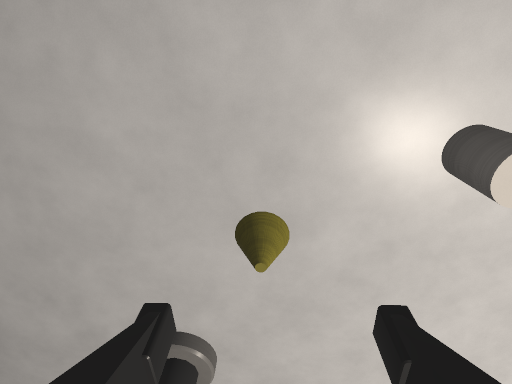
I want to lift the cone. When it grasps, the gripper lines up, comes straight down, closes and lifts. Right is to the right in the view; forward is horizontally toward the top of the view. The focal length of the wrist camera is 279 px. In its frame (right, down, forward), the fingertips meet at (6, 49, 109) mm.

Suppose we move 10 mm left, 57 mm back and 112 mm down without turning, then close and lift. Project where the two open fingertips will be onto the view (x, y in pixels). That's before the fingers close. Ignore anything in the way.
(211, 255) and (304, 255)

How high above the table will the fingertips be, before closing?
37 mm

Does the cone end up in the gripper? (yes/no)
yes
